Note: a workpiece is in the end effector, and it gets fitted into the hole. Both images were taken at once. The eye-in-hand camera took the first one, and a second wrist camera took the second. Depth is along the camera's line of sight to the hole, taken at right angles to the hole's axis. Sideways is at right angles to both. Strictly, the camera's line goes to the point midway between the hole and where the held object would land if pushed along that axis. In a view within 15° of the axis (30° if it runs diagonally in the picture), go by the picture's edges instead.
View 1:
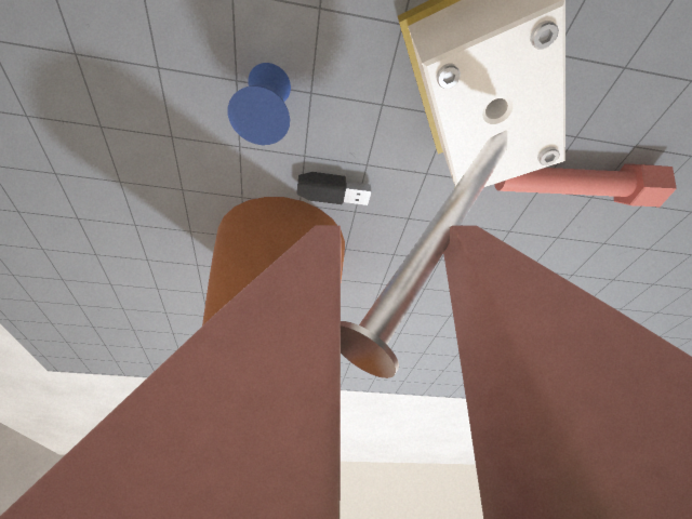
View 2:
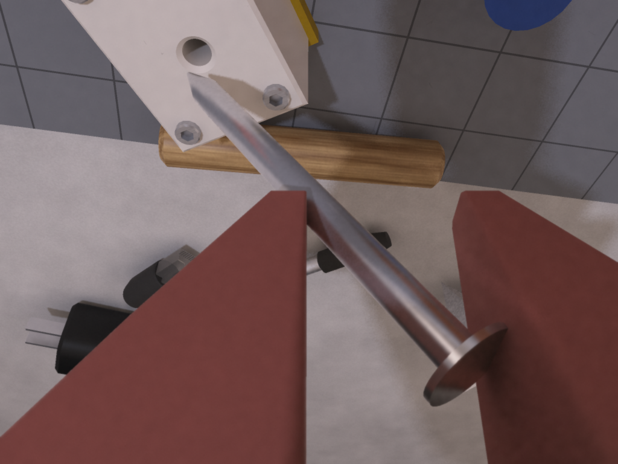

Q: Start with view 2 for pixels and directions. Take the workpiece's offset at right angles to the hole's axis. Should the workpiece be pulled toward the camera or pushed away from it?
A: pushed
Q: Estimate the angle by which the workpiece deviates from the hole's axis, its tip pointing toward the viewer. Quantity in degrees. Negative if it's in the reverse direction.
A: -16
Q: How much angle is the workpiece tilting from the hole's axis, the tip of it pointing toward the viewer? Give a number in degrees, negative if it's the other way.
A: -16
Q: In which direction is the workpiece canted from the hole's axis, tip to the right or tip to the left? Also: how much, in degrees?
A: 29° left
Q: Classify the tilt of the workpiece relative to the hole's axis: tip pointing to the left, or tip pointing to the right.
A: left
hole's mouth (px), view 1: (497, 110)
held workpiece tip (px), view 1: (506, 131)
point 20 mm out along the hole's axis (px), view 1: (520, 147)
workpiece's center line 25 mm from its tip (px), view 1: (474, 179)
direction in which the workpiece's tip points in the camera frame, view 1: [0.54, -0.64, 0.55]
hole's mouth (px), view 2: (196, 55)
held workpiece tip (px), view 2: (188, 74)
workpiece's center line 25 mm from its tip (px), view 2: (247, 135)
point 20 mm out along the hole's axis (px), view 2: (180, 109)
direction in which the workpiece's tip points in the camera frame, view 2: [-0.54, -0.60, 0.59]
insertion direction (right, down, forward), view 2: [0.00, -0.74, 0.67]
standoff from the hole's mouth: 9.7 mm
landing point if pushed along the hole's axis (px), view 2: (195, 49)
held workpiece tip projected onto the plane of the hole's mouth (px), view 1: (495, 114)
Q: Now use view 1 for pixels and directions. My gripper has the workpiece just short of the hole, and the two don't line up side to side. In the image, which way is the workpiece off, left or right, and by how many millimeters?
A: Left, 0.9 mm
